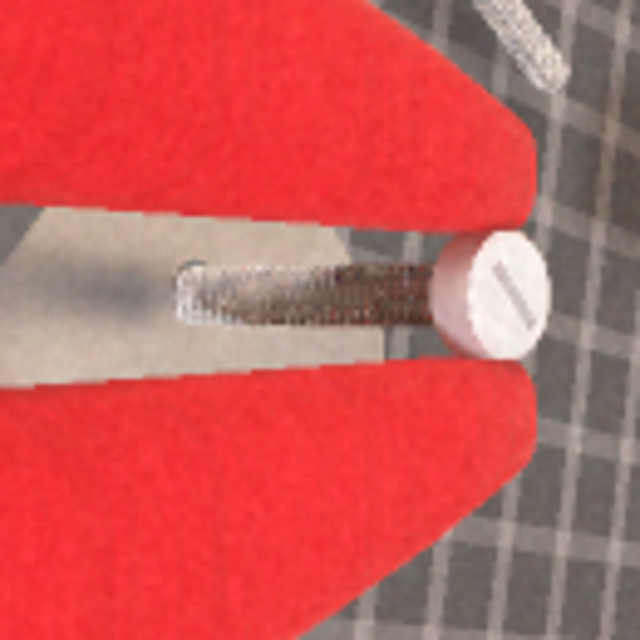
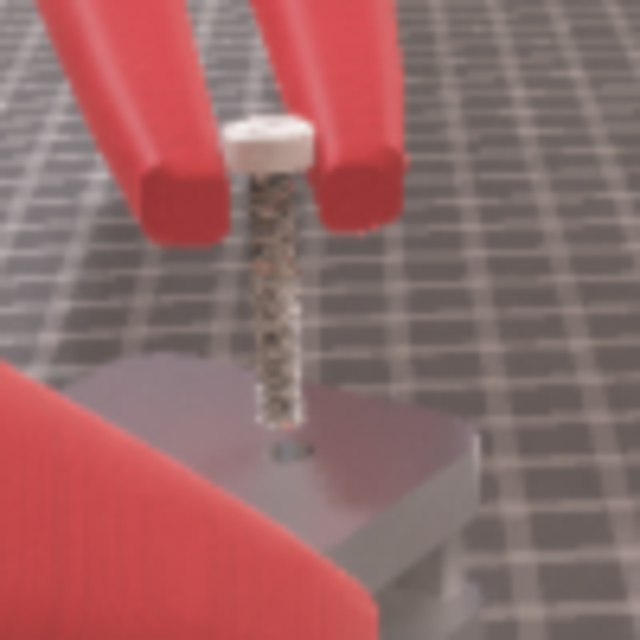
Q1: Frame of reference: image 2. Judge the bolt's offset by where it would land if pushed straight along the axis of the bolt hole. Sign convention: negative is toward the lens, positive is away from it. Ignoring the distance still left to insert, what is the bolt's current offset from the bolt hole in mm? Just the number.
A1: 2

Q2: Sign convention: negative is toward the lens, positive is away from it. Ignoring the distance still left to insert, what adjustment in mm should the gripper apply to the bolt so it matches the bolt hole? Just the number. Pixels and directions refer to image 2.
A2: -2

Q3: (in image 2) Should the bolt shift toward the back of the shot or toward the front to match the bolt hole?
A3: Toward the front

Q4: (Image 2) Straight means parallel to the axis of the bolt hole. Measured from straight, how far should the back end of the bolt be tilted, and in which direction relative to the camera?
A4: 4.6°, toward the camera

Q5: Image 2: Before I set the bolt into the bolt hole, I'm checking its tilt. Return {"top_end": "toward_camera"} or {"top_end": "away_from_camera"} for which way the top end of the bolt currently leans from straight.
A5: {"top_end": "away_from_camera"}
